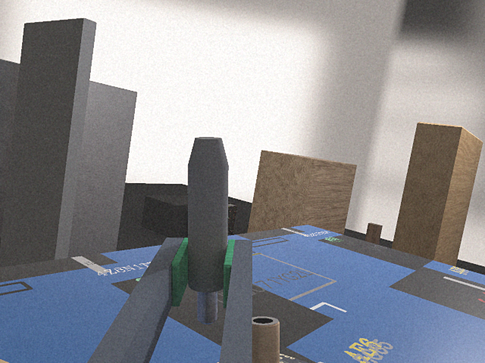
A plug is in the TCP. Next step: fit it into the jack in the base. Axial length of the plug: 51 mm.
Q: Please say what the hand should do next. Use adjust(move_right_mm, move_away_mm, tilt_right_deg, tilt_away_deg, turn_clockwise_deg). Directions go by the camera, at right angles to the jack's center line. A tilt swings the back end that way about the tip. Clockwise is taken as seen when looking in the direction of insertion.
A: adjust(15.6, 2.1, -1, 15, 0)
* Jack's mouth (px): (262, 320)
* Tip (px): (207, 320)
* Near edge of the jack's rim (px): (263, 323)
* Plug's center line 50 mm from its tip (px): (208, 141)
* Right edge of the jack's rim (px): (273, 320)
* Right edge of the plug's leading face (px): (214, 320)
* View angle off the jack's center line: 75 degrees
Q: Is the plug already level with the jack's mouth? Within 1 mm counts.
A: Yes
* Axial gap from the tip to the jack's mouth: 0.6 mm
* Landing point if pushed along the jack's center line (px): (207, 323)
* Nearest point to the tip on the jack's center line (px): (262, 318)
